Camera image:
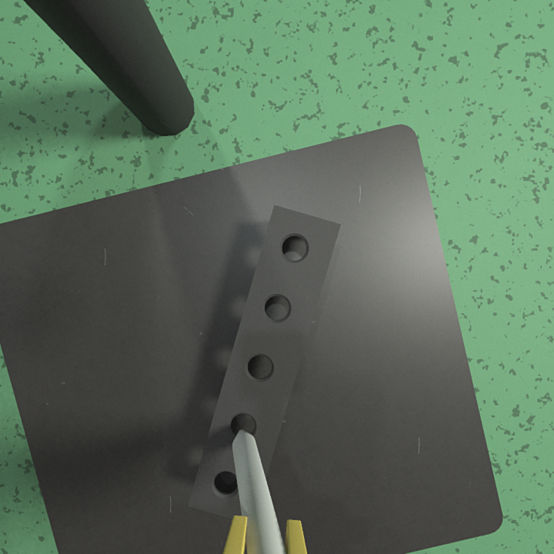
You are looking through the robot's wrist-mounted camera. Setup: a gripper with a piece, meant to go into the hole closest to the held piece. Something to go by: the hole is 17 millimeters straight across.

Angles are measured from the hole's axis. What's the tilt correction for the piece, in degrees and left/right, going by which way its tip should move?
14° right
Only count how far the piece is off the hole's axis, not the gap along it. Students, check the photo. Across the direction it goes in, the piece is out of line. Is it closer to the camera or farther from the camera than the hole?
Farther
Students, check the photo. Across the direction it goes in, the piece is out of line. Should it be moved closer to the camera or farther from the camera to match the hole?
Closer
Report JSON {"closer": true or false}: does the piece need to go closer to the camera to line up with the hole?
{"closer": true}
